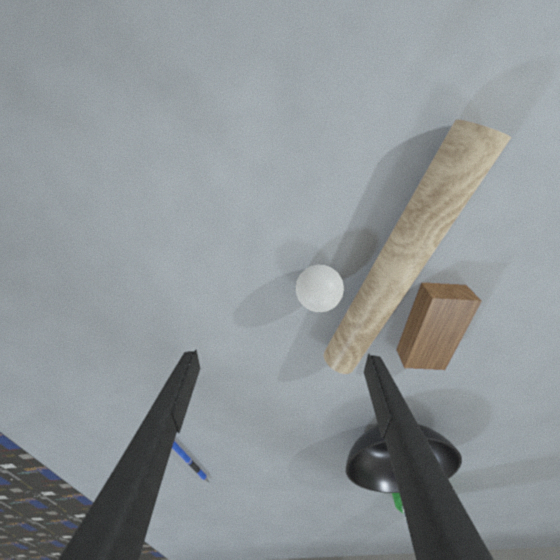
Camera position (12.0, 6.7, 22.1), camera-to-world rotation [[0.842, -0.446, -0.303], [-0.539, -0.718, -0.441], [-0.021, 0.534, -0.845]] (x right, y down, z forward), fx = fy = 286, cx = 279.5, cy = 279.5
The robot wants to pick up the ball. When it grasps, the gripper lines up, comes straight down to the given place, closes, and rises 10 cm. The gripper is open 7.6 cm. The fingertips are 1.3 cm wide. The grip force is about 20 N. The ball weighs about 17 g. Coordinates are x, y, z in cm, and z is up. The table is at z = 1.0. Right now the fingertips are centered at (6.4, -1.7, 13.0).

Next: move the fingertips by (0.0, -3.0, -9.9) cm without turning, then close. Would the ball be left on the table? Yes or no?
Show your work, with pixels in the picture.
Open fingertips: (256, 286) and (351, 288)
Their height above the table: 2.1 cm
Way in: clear.
The fingers overlap it by 1.7 cm from their tips.
Width at the pads: 3.6 cm
Once gripped, the pads press on it about 10° from head-on.
Weight: about 17 g
Center of mass: (319, 288), 0.2 cm horizontally from the middle of where it's gripped
The pads can hold that.
Answer: No

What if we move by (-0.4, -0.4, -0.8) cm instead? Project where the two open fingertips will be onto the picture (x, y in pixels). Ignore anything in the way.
(202, 355) and (357, 359)

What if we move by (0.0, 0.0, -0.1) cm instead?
(199, 356) and (364, 360)

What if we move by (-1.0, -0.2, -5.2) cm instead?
(211, 302) and (332, 305)

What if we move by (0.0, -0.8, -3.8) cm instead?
(225, 316) and (355, 319)
